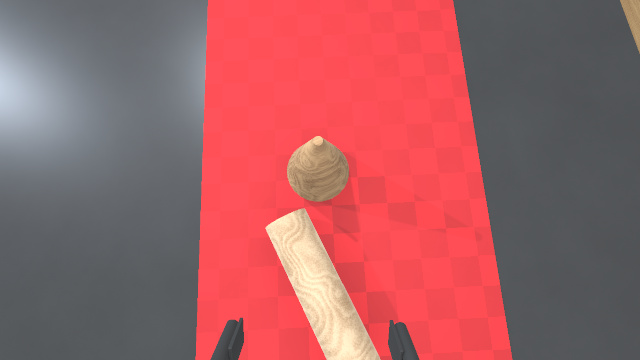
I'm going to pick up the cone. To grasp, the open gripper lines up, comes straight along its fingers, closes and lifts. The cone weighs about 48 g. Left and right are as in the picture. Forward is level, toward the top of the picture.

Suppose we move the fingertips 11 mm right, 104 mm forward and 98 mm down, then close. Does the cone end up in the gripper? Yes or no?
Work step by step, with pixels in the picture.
Open fingertips: [294, 153] and [367, 154]
Their height above the table: 44 mm
Way in: clear.
The fingers overlap it by 32 mm from their tips.
Width at the pads: 30 mm
Once gripped, the pads press on it about 20° from head-on.
Weight: about 48 g
Center of mass: [318, 164]
The pads can hold that.
Answer: Yes

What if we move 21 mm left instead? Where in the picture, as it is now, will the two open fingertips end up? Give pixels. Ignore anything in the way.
[191, 329] and [336, 331]

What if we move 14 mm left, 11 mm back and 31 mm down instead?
[228, 337] and [346, 339]

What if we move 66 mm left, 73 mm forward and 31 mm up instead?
[44, 128] and [210, 131]

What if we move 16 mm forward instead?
[245, 286] and [386, 288]

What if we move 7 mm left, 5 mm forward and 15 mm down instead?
[236, 309] and [365, 311]
